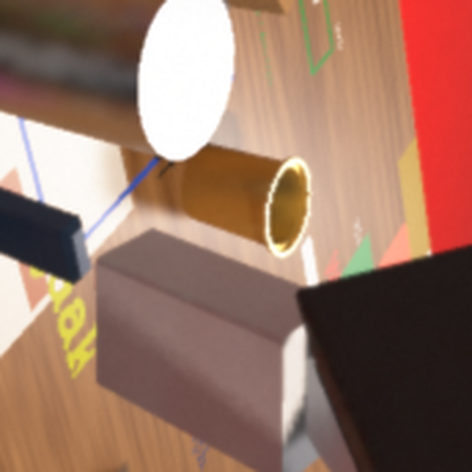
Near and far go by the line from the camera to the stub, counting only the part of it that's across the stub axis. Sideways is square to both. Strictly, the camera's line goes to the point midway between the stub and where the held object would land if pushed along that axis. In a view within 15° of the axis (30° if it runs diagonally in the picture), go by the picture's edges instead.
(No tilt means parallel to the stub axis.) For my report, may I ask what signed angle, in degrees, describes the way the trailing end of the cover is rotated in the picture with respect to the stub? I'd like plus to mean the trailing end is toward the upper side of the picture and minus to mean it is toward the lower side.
-1.9°
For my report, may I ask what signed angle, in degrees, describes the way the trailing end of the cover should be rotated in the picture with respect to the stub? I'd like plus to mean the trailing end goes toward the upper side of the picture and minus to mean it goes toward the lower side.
+1.9°
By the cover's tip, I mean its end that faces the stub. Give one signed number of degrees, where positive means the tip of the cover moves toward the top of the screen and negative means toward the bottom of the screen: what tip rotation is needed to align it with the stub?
-1.9
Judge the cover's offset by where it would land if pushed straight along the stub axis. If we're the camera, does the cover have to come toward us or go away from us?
toward us
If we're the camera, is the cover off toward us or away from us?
away from us
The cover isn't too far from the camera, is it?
Yes, it is.
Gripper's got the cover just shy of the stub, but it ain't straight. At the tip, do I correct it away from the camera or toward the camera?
Toward
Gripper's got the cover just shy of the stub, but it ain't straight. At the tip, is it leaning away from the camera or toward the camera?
Away
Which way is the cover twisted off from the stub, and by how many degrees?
Clockwise, 15.4°
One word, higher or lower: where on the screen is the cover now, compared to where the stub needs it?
lower
